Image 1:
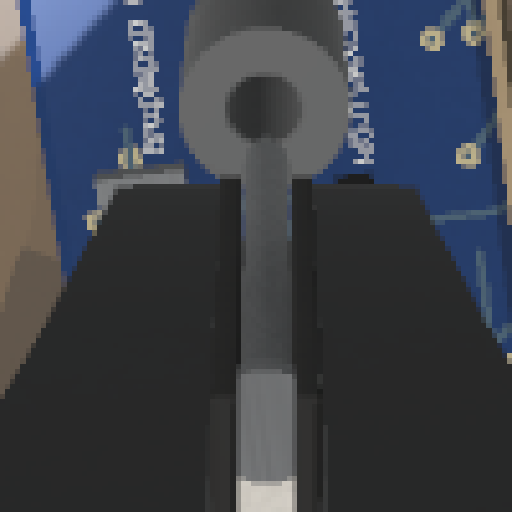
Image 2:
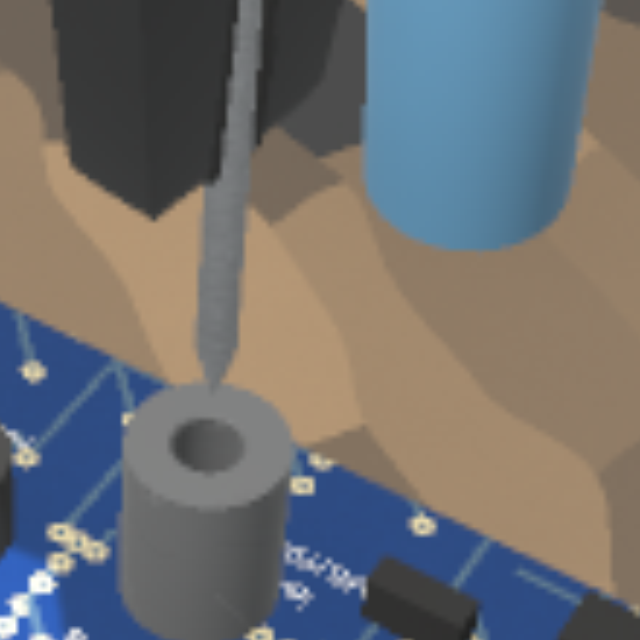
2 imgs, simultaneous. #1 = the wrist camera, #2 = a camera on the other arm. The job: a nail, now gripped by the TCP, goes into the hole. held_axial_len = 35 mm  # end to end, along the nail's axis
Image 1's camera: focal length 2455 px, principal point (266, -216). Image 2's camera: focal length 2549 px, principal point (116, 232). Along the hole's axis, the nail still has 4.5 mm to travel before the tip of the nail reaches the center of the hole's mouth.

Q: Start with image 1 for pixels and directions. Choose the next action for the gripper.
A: It's lined up and straight, so push it straight in.
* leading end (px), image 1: (266, 138)
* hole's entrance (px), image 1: (264, 110)
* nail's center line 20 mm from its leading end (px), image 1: (266, 284)
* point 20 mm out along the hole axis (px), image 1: (264, 247)
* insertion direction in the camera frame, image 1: [0.00, -0.22, 0.98]
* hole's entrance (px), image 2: (208, 443)
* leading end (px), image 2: (213, 391)
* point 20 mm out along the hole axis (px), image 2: (224, 193)
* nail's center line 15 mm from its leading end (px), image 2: (225, 199)
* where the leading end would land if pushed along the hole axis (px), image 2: (209, 443)
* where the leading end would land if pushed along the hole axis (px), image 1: (266, 111)
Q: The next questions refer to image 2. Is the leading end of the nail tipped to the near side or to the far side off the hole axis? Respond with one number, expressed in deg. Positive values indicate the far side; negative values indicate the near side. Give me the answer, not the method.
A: 0
